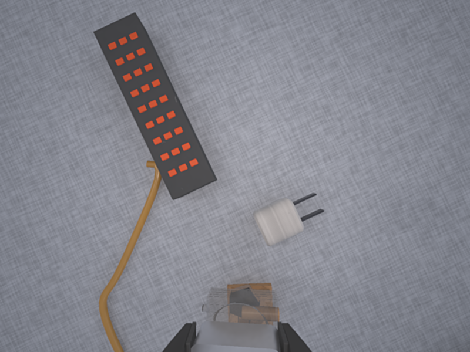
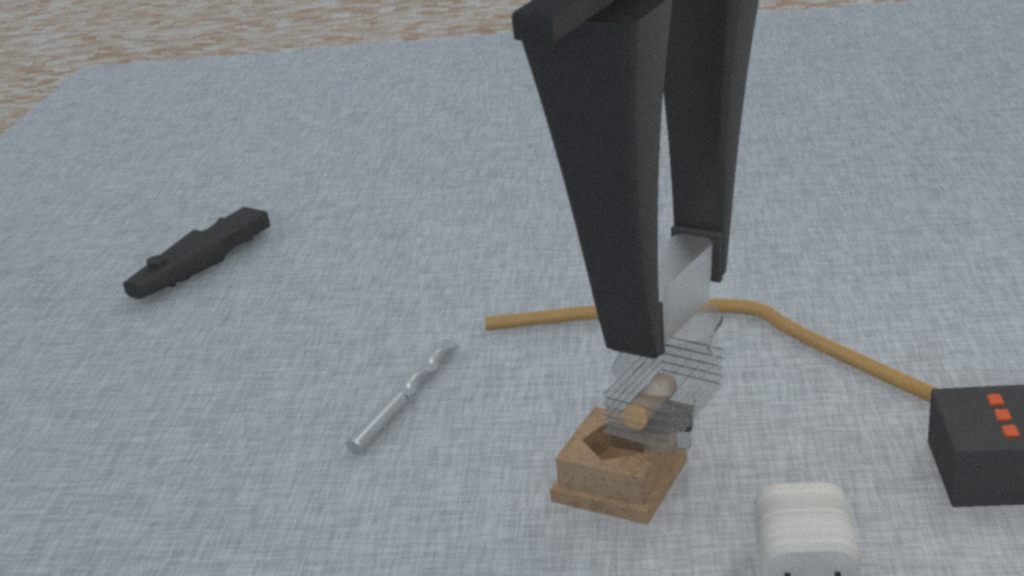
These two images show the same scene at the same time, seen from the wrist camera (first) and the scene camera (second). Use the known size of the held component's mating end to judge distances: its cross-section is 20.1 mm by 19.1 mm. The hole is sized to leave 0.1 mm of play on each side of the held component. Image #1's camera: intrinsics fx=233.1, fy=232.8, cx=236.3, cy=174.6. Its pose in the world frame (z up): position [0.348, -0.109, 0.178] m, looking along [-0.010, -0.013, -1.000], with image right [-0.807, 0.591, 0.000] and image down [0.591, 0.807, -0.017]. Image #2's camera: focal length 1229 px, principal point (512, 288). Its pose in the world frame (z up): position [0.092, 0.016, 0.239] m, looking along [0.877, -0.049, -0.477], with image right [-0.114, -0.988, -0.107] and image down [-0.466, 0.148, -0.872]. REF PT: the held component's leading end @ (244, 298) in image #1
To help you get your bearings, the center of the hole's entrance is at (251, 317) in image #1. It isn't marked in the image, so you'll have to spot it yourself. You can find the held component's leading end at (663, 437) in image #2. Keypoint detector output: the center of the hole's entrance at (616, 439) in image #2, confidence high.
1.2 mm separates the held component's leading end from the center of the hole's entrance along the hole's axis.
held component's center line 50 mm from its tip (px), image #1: (236, 348)
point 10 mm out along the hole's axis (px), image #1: (252, 326)
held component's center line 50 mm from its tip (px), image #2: (668, 286)
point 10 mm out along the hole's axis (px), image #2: (614, 412)
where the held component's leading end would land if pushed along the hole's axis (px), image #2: (663, 440)
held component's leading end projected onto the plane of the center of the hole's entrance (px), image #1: (244, 297)
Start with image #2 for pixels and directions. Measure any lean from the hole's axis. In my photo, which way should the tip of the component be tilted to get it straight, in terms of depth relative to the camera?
Away from the camera
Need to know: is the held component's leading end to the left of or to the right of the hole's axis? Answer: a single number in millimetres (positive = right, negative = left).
14.2
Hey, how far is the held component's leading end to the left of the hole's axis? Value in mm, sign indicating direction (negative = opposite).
-14.2
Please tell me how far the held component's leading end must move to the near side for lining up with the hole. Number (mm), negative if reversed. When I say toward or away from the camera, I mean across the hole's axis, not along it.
-1.9
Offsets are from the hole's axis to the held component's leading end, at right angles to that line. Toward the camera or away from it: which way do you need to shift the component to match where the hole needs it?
Away
